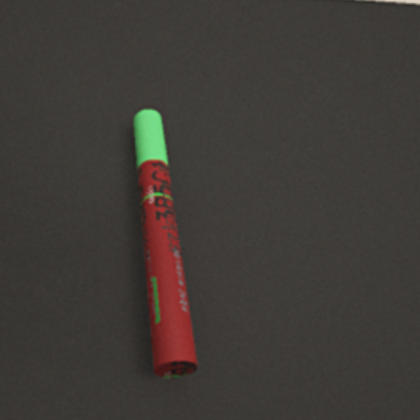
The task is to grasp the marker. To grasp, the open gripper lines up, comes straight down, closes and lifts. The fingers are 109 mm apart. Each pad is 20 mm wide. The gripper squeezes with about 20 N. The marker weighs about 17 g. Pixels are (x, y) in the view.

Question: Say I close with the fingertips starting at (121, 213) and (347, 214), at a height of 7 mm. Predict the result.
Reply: It's held firmly, and lifts cleanly.
